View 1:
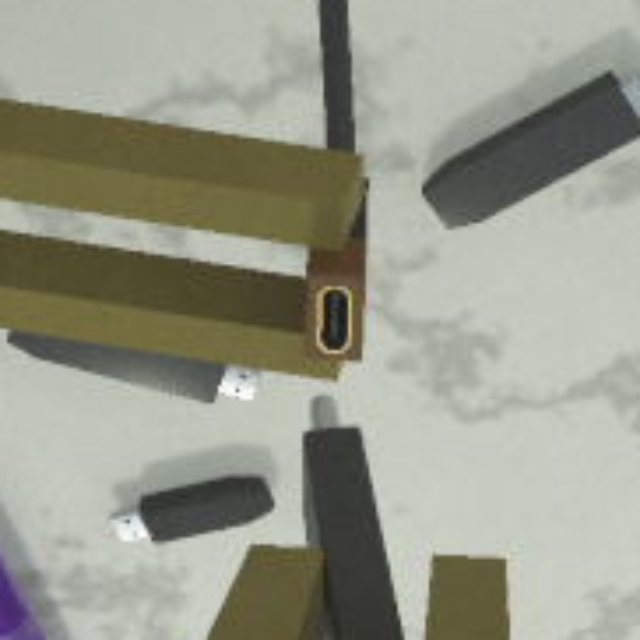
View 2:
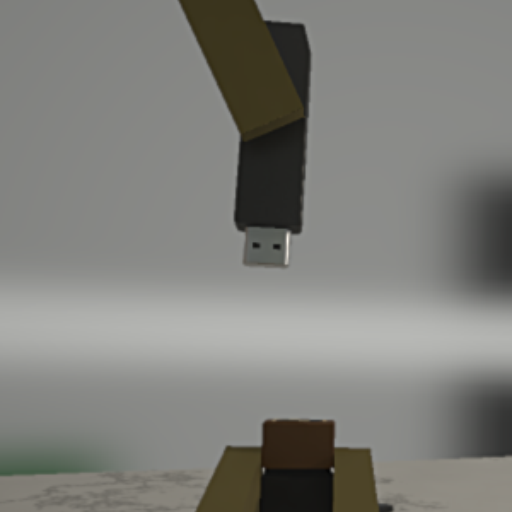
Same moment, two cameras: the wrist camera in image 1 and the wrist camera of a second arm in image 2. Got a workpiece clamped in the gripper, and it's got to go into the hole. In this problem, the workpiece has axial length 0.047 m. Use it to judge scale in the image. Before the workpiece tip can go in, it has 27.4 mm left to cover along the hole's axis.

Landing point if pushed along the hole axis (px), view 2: [260, 420]
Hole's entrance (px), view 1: [334, 319]
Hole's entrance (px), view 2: [299, 420]
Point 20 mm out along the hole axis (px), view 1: [328, 429]
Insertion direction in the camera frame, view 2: [-0.02, 1.00, -0.05]

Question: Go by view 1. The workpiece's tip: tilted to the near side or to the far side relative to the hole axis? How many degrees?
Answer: 0.8° to the near side

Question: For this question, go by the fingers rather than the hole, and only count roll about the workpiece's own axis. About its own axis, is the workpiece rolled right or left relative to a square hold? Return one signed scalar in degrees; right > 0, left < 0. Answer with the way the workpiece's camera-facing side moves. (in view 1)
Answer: +0.2

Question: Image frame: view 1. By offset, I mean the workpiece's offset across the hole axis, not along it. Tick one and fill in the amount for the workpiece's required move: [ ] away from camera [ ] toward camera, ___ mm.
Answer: Away from camera, 6.8 mm

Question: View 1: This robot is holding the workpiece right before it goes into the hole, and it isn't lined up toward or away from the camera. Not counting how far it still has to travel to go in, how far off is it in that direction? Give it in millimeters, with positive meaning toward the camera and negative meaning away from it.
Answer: +6.8 mm
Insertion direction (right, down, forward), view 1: [-0.08, -0.60, 0.80]
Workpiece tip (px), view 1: [322, 424]

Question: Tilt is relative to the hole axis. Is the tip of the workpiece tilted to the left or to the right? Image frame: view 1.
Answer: The tip is tilted to the left.

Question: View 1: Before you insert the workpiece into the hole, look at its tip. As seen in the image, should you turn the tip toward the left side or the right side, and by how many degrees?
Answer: The right side, 8.8 degrees
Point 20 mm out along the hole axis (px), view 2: [303, 308]
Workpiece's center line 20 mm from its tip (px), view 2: [272, 161]

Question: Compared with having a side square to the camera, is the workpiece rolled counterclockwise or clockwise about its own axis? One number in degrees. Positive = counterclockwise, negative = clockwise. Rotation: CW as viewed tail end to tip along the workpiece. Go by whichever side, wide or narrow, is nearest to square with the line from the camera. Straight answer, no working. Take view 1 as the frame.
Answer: -7.6
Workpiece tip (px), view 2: [265, 266]
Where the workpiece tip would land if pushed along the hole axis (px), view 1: [331, 271]
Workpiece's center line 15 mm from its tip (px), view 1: [341, 529]

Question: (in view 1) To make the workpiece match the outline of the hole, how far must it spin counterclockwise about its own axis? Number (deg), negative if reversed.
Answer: -1.2
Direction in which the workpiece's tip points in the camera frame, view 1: [-0.23, -0.61, 0.76]
